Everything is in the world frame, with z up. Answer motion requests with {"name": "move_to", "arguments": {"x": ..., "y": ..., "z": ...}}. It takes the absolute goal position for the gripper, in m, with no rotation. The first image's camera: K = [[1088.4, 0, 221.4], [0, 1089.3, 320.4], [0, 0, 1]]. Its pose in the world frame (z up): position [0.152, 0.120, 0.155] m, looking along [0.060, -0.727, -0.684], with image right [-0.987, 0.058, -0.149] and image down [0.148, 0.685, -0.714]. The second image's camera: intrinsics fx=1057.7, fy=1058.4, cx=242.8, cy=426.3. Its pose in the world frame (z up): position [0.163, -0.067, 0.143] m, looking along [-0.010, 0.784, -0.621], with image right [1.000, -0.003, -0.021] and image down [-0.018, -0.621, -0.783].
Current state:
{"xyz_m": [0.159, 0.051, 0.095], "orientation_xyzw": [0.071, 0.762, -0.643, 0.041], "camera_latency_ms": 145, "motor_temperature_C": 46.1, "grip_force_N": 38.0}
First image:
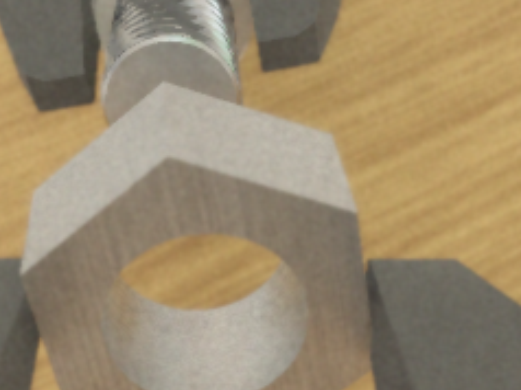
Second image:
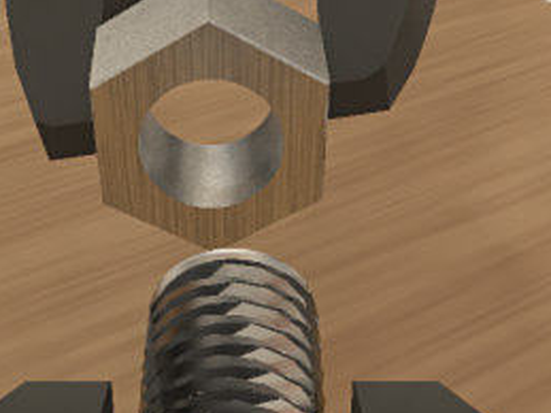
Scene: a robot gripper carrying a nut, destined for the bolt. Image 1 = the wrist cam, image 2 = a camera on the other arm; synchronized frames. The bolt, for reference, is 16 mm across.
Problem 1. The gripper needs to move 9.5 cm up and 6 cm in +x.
{"name": "move_to", "arguments": {"x": 0.219, "y": 0.051, "z": 0.190}}
